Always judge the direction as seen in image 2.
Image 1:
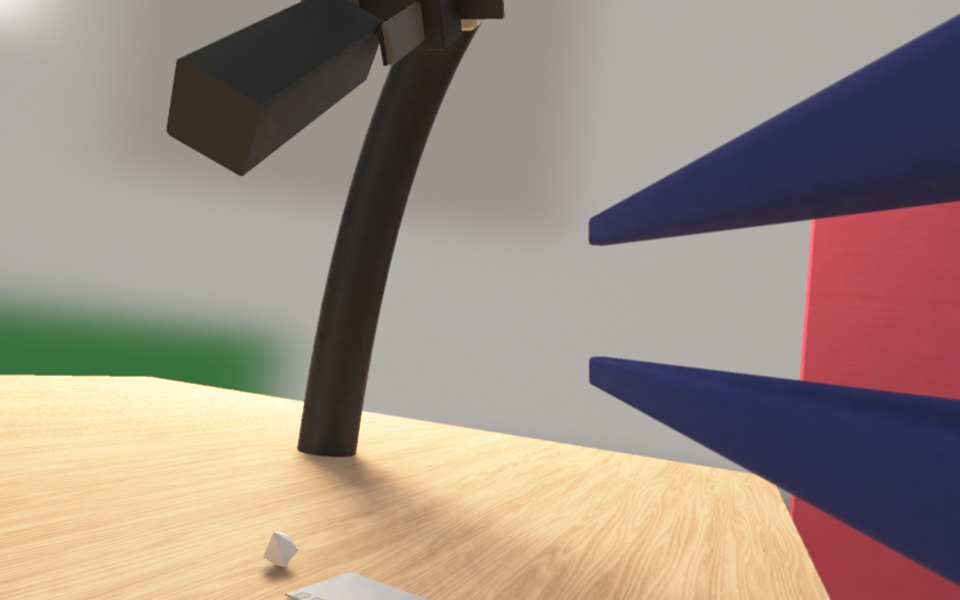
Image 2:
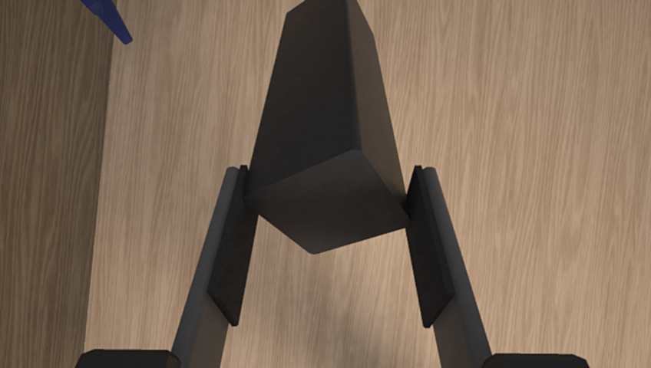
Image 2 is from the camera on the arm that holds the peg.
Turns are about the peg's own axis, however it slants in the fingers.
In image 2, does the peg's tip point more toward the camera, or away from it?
Away
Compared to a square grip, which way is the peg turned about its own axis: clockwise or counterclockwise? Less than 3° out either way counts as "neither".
Counterclockwise
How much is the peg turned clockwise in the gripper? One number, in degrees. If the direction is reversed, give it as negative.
-31
